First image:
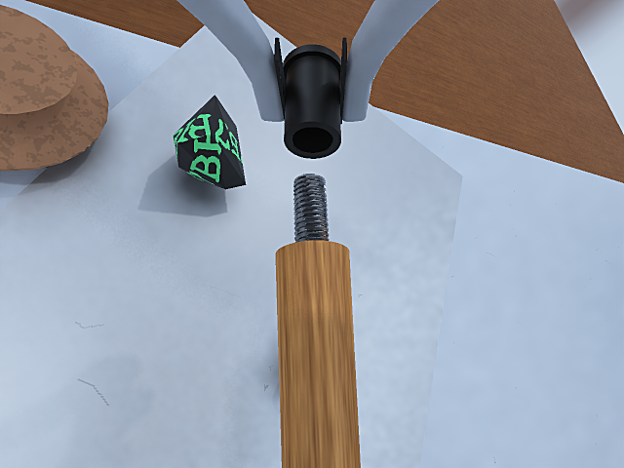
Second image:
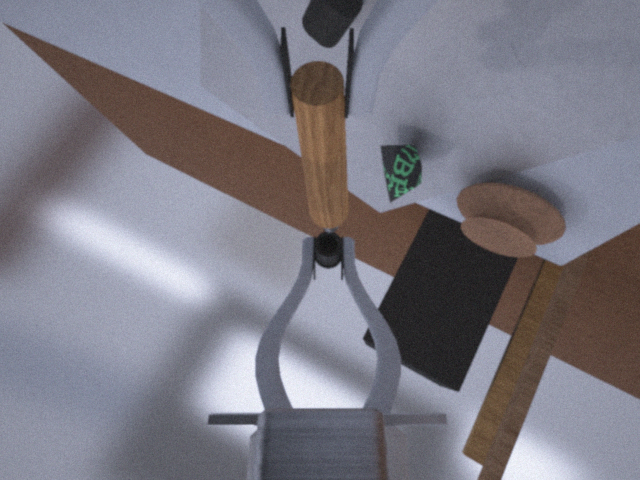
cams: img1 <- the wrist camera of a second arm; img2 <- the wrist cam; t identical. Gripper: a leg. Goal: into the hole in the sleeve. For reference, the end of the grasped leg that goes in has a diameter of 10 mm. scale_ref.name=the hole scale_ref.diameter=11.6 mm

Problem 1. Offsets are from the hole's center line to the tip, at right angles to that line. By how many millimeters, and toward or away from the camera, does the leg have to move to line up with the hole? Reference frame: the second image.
9 mm toward the camera.
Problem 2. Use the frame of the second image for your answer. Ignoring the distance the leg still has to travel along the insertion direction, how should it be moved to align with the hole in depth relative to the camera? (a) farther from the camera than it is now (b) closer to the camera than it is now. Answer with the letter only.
b
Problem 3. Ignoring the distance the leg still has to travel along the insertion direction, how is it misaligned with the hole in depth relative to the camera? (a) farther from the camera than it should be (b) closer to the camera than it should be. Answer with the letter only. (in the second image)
a
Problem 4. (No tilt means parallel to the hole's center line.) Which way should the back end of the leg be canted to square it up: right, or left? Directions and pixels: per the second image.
It should be canted right.
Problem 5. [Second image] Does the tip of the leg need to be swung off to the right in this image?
No.
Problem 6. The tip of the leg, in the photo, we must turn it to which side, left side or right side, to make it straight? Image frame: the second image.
left
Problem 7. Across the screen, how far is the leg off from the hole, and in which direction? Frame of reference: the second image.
1 mm to the right
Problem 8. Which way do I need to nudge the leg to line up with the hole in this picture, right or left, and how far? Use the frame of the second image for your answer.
Left, 1 mm
